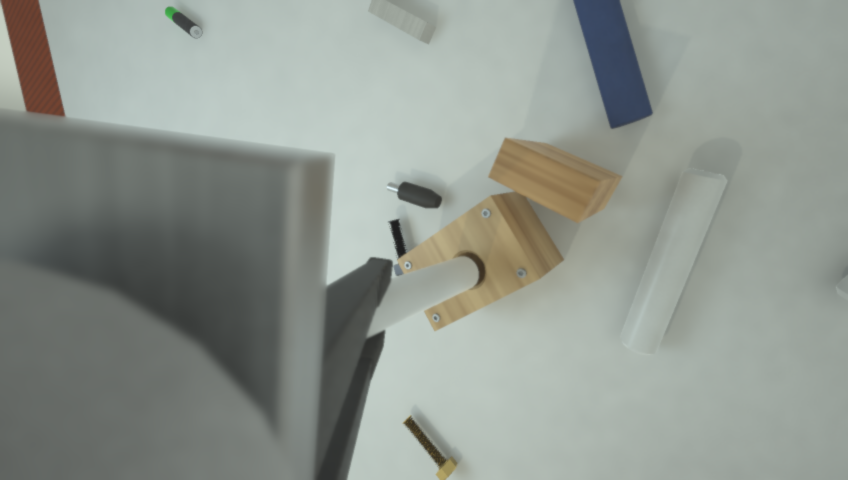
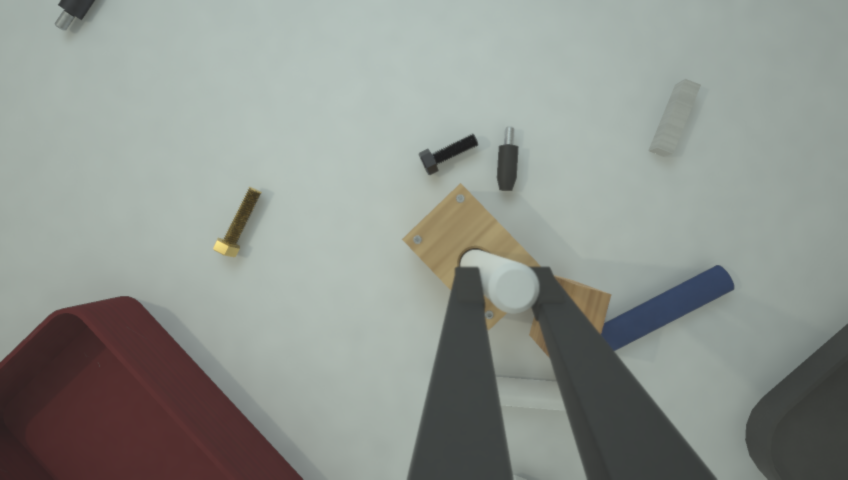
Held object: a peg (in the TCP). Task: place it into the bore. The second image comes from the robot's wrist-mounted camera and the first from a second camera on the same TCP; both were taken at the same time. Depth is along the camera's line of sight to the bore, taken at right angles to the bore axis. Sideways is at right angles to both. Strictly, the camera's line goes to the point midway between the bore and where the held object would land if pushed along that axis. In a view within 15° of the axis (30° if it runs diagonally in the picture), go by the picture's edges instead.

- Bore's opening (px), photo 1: (468, 270)
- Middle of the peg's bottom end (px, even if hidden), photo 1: (465, 272)
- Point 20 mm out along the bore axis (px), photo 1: (445, 281)
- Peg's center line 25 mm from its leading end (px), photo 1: (435, 283)
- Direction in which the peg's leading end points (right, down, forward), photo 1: [0.55, -0.09, 0.83]
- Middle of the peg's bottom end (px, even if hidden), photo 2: (475, 264)
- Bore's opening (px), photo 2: (475, 264)
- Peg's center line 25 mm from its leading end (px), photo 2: (483, 270)
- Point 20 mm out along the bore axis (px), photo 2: (480, 268)
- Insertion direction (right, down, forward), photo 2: [0.03, 0.00, 1.00]
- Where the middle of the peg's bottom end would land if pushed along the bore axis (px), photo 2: (474, 264)
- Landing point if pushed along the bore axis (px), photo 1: (467, 270)
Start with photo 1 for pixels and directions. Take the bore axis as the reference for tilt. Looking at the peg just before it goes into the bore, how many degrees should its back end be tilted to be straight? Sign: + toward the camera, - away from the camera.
-1.7°
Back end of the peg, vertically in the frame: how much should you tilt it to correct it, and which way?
2.2°, down
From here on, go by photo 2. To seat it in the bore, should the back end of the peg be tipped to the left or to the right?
left
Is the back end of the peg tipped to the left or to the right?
right
